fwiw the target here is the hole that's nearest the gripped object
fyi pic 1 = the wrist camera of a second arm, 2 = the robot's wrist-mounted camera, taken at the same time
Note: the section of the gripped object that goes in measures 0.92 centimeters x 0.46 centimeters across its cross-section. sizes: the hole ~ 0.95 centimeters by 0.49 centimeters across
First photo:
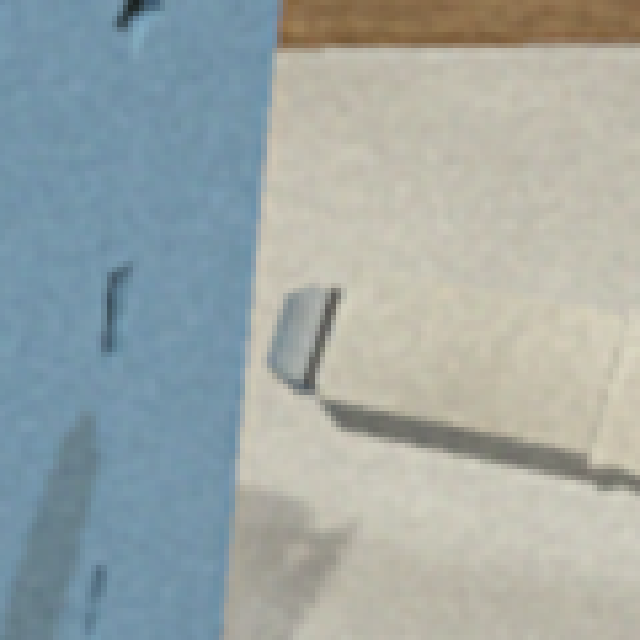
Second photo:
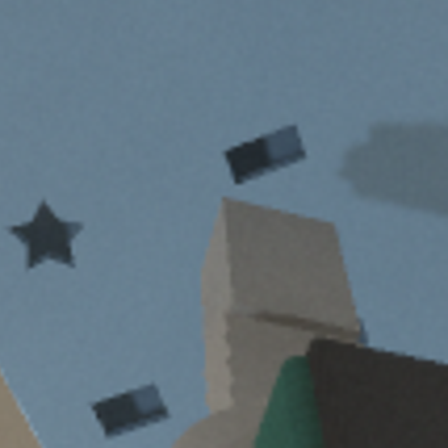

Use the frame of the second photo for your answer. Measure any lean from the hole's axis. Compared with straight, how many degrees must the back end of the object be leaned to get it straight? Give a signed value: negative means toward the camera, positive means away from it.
+2°
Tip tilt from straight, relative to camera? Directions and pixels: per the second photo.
2° away from the camera.
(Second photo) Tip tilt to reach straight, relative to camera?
2° toward the camera.
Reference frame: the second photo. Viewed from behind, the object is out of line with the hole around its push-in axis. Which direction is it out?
Clockwise
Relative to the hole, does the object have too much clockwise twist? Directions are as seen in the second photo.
Yes.
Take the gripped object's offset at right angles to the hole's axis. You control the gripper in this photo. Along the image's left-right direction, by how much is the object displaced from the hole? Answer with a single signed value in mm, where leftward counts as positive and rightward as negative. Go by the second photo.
+2 mm
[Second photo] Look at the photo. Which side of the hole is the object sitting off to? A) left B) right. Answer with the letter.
A
